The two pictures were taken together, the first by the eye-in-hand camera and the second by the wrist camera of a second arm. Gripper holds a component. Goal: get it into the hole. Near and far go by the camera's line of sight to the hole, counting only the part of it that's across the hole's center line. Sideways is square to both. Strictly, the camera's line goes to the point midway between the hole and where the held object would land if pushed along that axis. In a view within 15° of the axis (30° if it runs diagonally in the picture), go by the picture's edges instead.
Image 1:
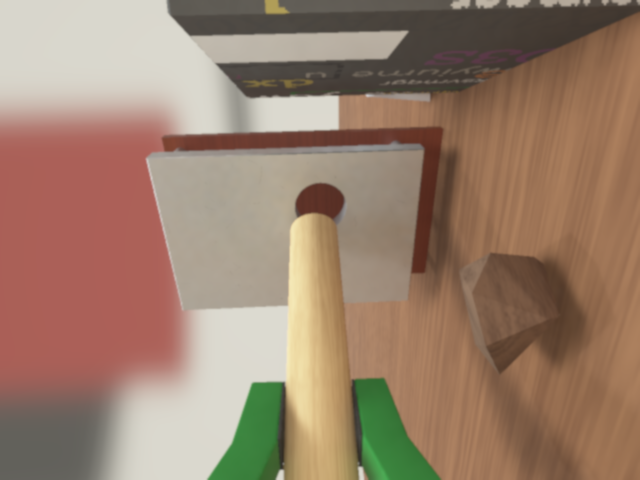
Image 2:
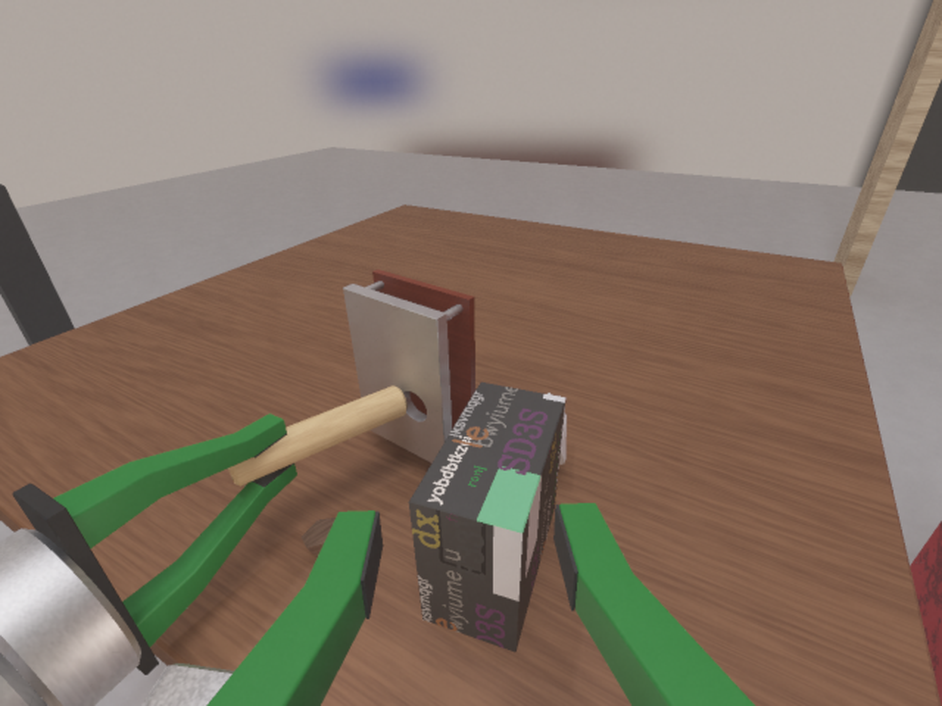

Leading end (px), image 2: (400, 399)
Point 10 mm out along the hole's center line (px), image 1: (321, 217)

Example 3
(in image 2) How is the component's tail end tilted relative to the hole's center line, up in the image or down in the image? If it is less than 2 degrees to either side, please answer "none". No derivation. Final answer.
Up

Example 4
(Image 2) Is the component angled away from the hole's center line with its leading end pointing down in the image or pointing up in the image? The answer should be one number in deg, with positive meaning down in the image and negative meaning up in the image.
12
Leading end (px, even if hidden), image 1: (313, 228)
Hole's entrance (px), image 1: (320, 207)
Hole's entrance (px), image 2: (413, 406)
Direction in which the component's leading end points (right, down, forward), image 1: [-0.03, -0.72, 0.69]
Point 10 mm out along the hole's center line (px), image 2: (402, 414)
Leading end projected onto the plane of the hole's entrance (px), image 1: (313, 225)
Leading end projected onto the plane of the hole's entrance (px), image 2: (403, 397)
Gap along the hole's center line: 2.3 mm
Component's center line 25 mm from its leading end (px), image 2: (363, 414)

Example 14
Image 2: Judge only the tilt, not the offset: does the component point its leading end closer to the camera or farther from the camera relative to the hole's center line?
Closer

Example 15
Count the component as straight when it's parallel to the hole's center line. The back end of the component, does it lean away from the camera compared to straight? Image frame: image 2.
Yes

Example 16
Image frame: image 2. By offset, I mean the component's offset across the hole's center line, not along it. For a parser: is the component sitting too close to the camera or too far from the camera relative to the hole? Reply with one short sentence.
It is too far from the camera.
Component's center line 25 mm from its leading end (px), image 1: (315, 273)

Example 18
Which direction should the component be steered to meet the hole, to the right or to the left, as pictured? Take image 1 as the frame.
It should be steered to the right.

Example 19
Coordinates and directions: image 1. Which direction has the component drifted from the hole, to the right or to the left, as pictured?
It has drifted to the left.
